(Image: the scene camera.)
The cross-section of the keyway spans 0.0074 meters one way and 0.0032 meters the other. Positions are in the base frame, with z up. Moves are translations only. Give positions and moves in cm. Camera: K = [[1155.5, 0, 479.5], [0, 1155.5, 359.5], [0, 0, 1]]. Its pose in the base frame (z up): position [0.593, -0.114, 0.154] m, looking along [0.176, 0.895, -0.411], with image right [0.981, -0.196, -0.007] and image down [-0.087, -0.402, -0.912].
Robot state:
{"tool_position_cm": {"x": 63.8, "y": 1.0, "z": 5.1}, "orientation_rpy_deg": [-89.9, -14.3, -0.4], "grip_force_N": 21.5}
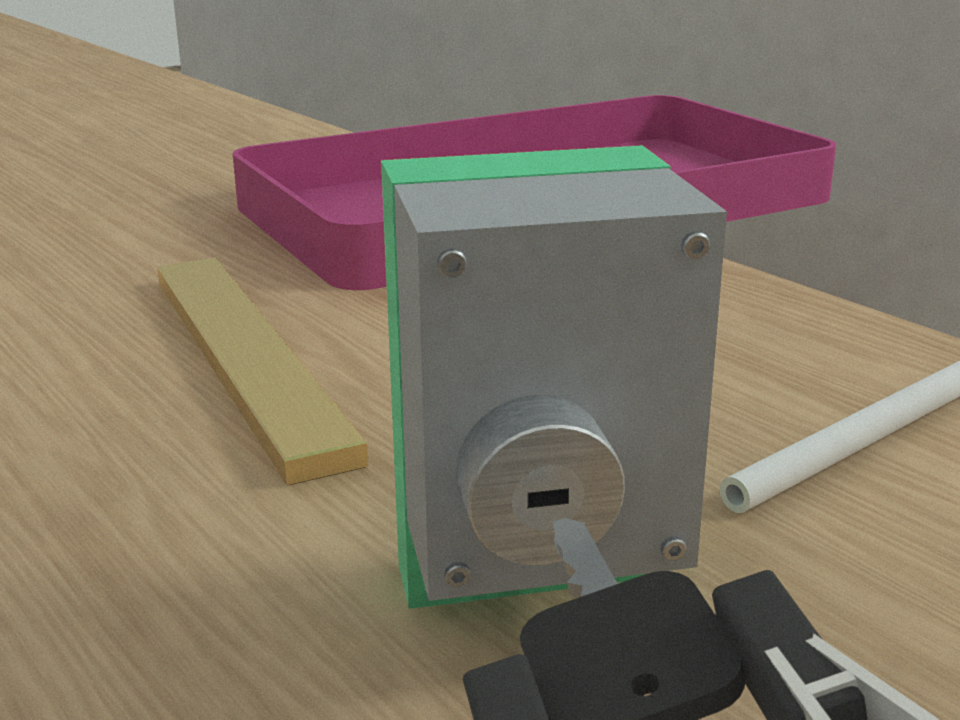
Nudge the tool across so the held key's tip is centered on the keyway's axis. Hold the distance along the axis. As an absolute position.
{"x": 63.8, "y": 1.0, "z": 5.1}
